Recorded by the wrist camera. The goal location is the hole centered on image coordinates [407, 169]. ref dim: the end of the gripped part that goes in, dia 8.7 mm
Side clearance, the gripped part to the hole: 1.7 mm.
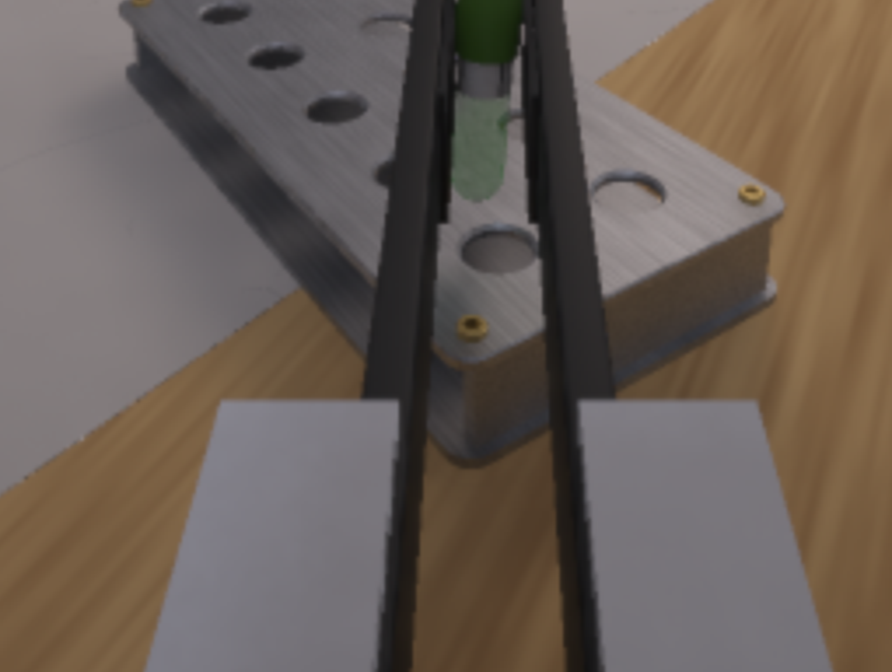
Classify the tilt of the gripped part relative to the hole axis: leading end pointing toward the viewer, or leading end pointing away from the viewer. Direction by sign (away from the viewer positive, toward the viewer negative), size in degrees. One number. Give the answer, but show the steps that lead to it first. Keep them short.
If it were straight, the gripped part would be seen about 56° from end-on
It's seen about 58° from end-on
Its rear end leans 58 - 56 = 2° away from the viewer, so its leading end points toward the viewer
Answer: -2
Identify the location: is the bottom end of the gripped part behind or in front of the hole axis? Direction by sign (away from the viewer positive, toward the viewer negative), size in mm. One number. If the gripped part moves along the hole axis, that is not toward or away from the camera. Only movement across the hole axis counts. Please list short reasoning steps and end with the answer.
Leading end at (475, 196), hole at (407, 169)
Gap along the axis ≈ 8.3 mm
Pushed straight in, it lands at (475, 239)
Its miss has a component of 71.9 px toward the viewer
Scale that way ≈ 3.33 px/mm
Offset = 71.9 / 3.33 = 21.6 mm
Answer: -21.6
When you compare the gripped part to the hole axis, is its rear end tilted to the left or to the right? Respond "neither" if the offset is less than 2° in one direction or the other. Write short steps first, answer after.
Leading end at (475, 196)
30 mm back along its center line: (487, 26)
If it were straight, that would be at (474, 27)
The difference has a component of 13.6 px to the right
At about 6.5 px/mm, that's 13.6 / 6.5 = 2.1 mm
Its rear end leans asin(2.1 / 30) = 4° that way, so its leading end points to the left
Answer: Right
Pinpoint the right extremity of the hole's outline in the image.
(440, 168)
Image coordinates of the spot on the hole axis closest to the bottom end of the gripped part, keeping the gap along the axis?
(406, 129)
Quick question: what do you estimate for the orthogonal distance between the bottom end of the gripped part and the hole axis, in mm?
24.5
